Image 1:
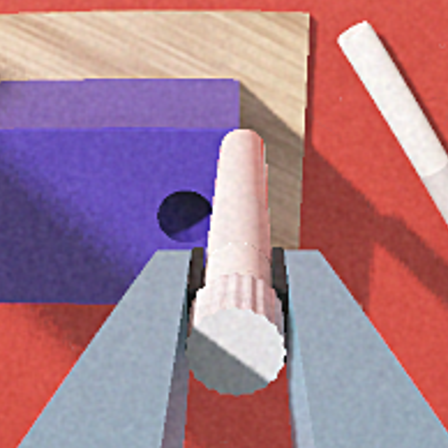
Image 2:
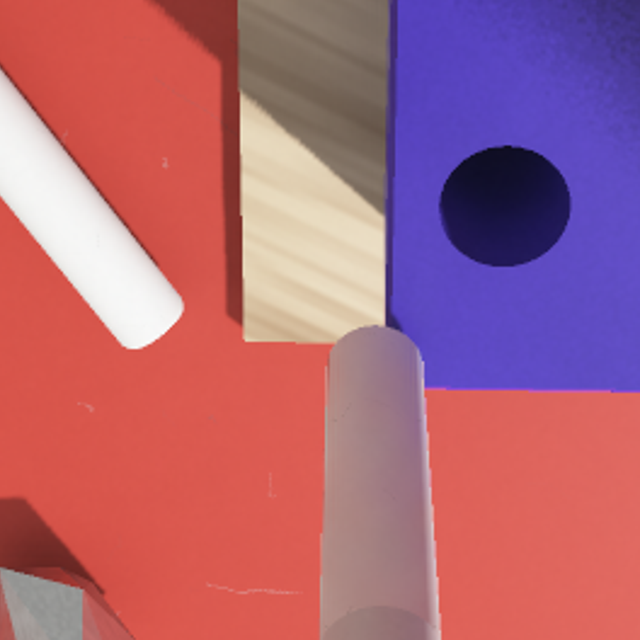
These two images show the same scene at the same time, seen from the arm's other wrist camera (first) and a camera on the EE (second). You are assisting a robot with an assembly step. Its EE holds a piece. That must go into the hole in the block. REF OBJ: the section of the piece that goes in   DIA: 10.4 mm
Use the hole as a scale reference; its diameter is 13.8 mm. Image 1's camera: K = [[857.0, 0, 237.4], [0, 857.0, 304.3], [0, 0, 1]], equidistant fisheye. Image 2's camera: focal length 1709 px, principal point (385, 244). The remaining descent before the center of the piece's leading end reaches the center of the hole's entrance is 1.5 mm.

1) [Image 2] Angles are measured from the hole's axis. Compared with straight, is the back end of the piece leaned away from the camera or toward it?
Away from the camera
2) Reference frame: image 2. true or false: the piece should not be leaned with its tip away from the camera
false
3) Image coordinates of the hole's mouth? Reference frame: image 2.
(504, 207)
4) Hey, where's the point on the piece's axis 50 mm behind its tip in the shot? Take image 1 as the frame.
(240, 226)
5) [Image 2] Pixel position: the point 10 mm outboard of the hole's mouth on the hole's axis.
(511, 246)
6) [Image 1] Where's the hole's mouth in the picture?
(185, 217)
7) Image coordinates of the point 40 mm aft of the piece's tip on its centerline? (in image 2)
(379, 599)
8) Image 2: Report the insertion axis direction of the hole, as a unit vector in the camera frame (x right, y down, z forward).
[0.00, -0.41, 0.91]
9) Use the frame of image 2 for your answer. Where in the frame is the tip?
(374, 362)
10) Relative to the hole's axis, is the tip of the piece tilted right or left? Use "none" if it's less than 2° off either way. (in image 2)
none
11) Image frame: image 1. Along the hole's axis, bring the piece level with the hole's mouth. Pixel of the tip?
(242, 147)
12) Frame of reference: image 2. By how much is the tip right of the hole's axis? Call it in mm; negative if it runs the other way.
-14.9
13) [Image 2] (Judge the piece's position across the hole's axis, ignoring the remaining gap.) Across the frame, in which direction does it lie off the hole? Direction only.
left
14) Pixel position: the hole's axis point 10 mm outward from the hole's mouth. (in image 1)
(183, 234)
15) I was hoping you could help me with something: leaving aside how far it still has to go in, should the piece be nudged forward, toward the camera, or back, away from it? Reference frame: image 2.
forward
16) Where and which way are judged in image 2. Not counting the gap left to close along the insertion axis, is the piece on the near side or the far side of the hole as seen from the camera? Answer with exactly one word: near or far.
far
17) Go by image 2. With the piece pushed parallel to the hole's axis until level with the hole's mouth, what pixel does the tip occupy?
(374, 356)
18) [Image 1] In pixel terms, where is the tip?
(242, 149)
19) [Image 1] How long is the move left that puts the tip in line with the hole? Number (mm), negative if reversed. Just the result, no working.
+12.3
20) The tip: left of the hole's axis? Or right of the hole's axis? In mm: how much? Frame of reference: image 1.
right, 12.3 mm
